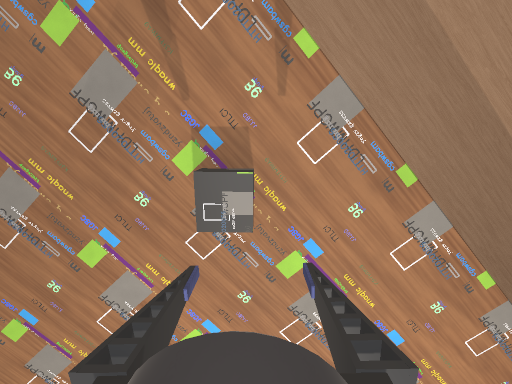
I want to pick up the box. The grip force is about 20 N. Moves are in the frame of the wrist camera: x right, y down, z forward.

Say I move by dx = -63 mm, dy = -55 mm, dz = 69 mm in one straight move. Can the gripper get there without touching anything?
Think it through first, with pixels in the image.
Path of the gripper's tip: (250, 269) to (194, 194)
Height above the table: 93 mm to 14 mm
After 86 mm, a finger hits the box at (242, 200).
Answer: No.
